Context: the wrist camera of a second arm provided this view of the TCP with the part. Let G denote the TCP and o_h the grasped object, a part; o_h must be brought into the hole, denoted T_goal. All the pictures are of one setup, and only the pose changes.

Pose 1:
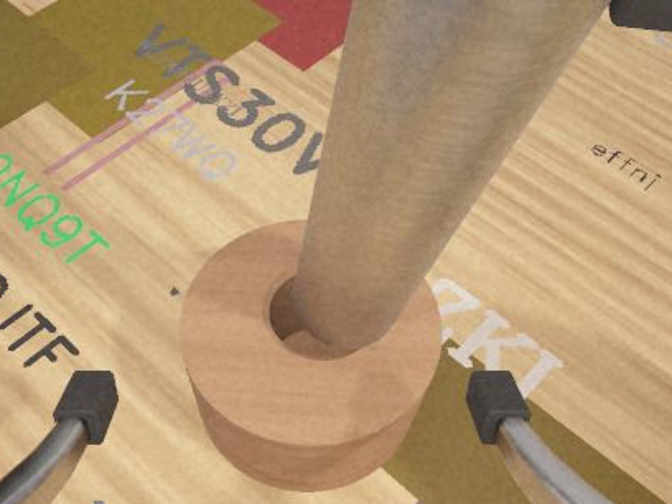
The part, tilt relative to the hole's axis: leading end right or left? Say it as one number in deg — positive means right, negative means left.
-5.7
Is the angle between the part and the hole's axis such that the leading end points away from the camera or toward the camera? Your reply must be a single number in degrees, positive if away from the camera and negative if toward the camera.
10.4
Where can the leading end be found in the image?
[345, 298]

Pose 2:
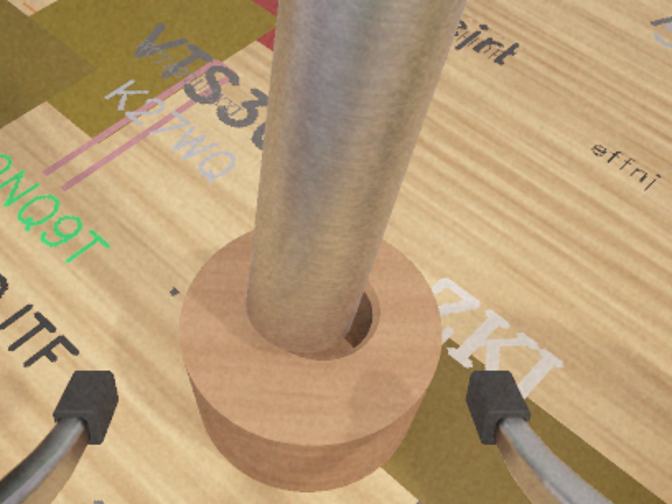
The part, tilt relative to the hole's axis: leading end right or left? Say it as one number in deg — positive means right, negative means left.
-6.7
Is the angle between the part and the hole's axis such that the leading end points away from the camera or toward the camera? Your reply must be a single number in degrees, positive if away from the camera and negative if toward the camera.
-5.4
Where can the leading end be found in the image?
[300, 307]

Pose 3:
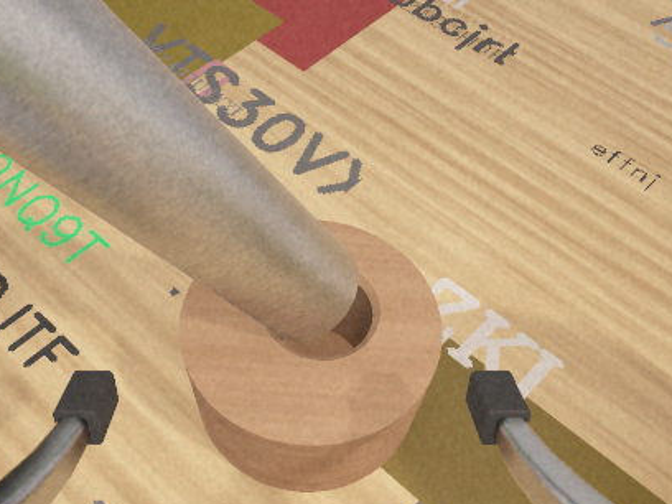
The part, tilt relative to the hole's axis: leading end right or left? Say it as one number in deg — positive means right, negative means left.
32.0
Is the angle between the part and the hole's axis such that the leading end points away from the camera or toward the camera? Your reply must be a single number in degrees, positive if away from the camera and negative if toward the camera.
8.6
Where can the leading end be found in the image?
[309, 290]

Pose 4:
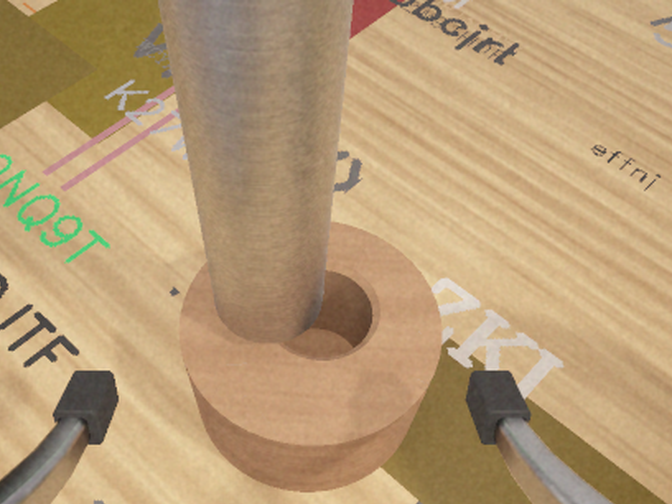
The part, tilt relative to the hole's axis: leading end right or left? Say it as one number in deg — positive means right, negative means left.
-0.2
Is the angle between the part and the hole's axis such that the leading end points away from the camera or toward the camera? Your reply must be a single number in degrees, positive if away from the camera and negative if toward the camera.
1.5
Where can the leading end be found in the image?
[268, 296]

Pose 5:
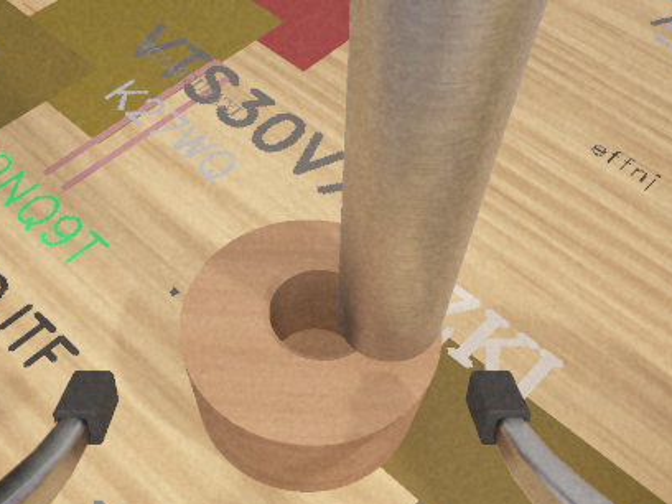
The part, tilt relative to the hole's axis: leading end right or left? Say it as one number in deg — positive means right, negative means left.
2.8
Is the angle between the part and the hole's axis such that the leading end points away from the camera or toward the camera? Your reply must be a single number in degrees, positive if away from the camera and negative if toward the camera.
-0.1
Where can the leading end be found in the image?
[389, 315]

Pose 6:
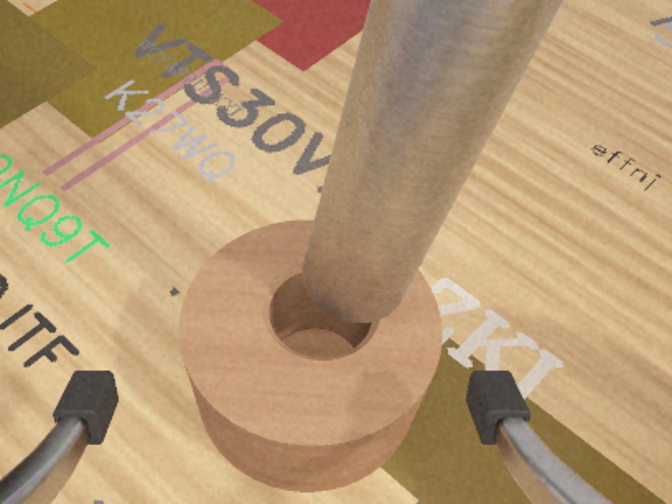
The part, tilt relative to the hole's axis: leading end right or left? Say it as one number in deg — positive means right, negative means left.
-7.5
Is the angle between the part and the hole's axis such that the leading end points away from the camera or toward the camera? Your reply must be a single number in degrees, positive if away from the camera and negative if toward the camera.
0.0
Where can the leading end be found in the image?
[354, 277]

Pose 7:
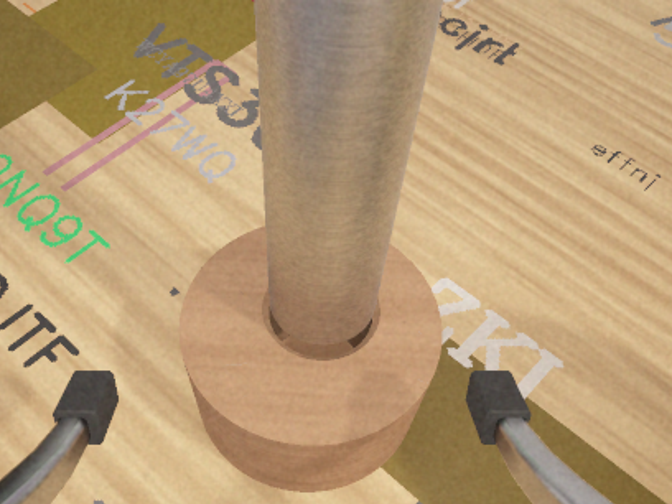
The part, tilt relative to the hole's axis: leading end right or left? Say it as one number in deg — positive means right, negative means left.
0.3
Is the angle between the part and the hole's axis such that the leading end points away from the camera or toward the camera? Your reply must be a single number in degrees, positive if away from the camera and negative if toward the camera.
-0.2
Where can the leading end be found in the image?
[322, 298]

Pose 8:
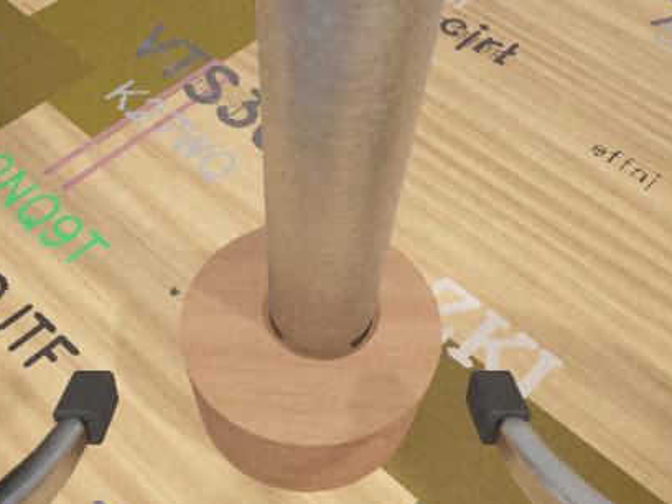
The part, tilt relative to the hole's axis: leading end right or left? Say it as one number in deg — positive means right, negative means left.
0.0
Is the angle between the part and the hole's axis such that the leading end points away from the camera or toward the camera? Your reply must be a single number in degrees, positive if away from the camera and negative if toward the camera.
0.0
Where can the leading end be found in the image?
[321, 303]
